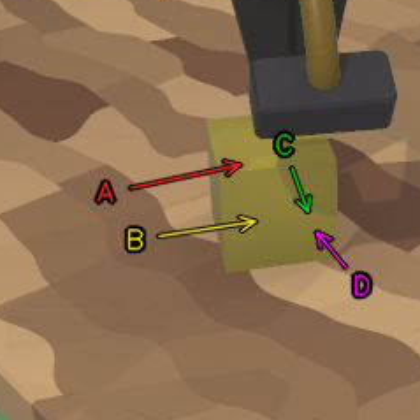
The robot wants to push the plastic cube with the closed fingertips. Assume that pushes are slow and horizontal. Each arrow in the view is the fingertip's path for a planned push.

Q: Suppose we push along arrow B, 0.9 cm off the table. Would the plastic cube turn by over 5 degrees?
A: No.

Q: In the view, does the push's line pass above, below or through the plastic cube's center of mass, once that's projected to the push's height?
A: Through it

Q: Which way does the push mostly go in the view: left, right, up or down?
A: right
